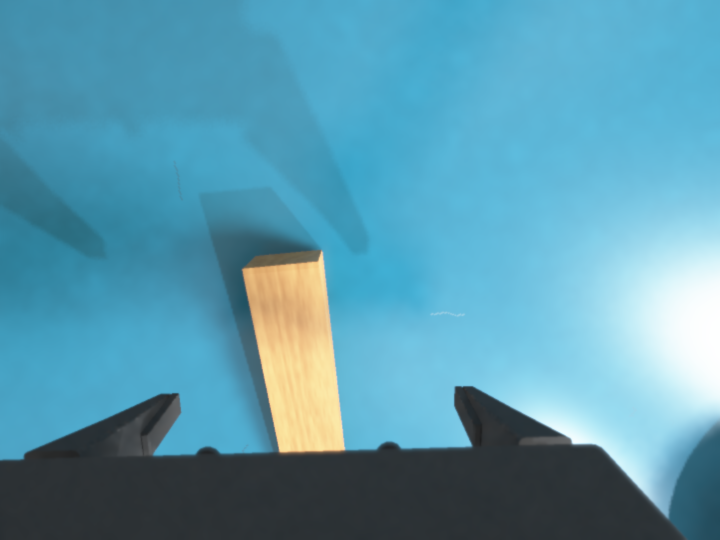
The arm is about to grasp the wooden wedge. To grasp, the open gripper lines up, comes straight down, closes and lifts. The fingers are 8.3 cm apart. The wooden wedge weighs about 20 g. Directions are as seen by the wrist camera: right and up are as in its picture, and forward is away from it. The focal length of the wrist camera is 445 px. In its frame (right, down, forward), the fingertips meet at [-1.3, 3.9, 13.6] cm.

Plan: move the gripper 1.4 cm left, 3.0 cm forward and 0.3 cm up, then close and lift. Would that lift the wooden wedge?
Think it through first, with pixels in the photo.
Open fingertips: [176, 369] and [399, 364]
Their height above the table: 0.9 cm
Way in: clear.
The fingers overlap it by 0.7 cm from their tips.
Width at the pads: 2.4 cm
Once gripped, the pads press on it head-on.
Weight: about 20 g
Center of mass: [299, 359], 0.2 cm horizontally from the middle of where it's gripped
The pads can hold that.
Answer: Yes.
